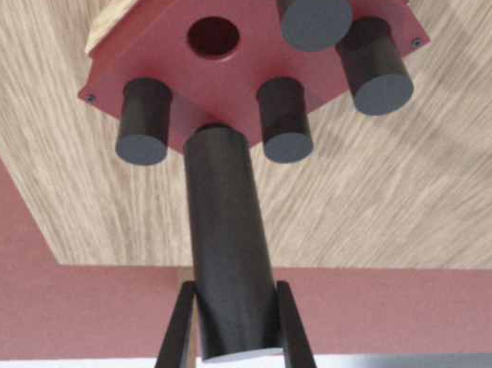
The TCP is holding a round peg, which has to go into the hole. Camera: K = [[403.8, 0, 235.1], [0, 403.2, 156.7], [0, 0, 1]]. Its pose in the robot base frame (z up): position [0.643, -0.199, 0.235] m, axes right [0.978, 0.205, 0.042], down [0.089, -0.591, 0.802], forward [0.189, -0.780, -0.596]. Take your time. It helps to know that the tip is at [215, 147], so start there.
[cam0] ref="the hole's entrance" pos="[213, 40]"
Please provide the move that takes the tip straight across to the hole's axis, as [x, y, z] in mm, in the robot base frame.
[0.0, -0.1, 0.0]

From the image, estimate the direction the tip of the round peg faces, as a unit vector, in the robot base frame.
[-0.12, 0.07, -0.99]

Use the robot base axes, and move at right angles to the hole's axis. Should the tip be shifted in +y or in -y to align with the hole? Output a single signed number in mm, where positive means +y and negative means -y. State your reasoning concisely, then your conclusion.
Move right ≈ 0.0 mm, along [0.98, 0.18, 0.00]
Move away from the camera ≈ 0.1 mm, along [0.18, -0.98, 0.00]
y: 0.0 × 0.18 + 0.1 × -0.98 = -0.1 mm
Answer: -0.1

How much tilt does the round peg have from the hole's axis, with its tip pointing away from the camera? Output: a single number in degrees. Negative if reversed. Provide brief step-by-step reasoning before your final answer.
If it were straight, the round peg would be seen about 52° from end-on
It's seen about 57° from end-on
Its tail end leans 57 - 52 = 5° away from the camera, so its tip points towards the camera
Answer: -5

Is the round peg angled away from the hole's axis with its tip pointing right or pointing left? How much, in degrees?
Left, 6°

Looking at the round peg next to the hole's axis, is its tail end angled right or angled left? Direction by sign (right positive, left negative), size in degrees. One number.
6

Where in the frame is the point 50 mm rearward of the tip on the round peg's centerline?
[233, 275]

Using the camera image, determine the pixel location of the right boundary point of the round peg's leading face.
[247, 143]

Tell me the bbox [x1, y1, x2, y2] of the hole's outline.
[187, 17, 240, 61]

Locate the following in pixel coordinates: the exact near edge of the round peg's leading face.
[215, 128]

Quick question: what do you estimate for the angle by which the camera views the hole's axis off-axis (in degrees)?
37°

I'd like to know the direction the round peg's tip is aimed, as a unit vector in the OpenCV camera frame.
[-0.14, -0.85, 0.51]

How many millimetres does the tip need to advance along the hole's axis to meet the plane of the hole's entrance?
65.9 mm

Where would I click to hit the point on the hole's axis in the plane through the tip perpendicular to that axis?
[215, 147]

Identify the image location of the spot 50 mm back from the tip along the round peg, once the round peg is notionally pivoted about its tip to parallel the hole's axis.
[217, 272]

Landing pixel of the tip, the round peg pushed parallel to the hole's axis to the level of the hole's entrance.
[213, 40]
